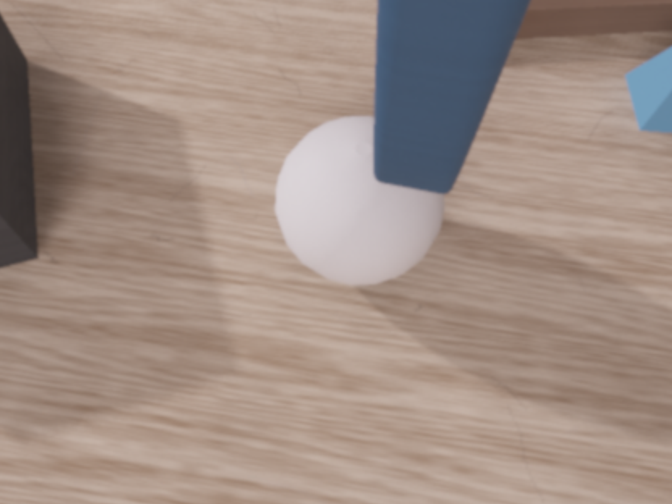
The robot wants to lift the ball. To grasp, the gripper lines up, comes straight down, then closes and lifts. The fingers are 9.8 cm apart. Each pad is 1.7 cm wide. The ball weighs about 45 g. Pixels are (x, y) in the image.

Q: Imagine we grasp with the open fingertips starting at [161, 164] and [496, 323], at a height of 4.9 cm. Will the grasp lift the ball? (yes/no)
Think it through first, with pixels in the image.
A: Way in: clear.
Between the pads: nothing. They close 0.7 cm short of it.
Answer: no
